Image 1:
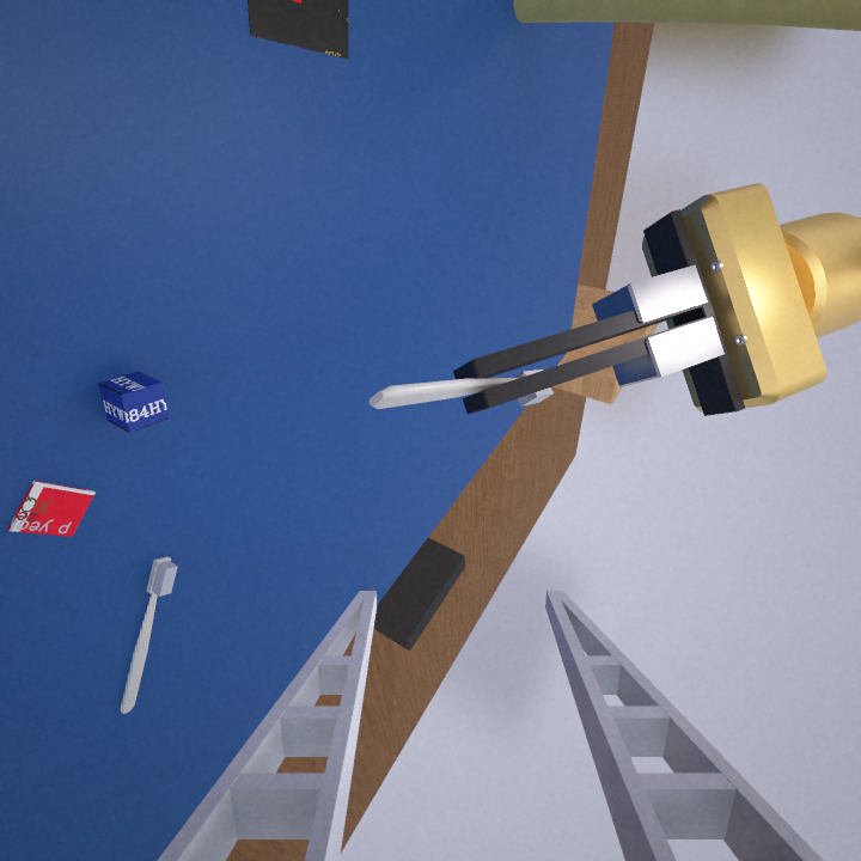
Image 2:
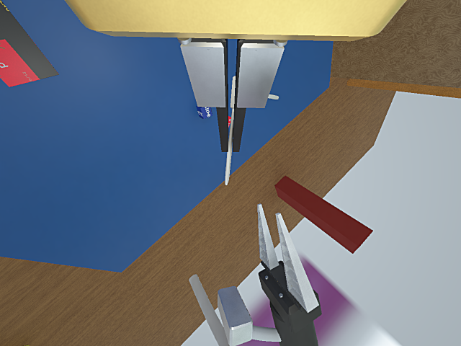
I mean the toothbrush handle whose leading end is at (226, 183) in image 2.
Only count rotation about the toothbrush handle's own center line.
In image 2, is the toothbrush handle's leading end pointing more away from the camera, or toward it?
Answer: Away

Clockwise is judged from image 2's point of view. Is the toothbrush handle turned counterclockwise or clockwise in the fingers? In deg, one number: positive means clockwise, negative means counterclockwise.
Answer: 13
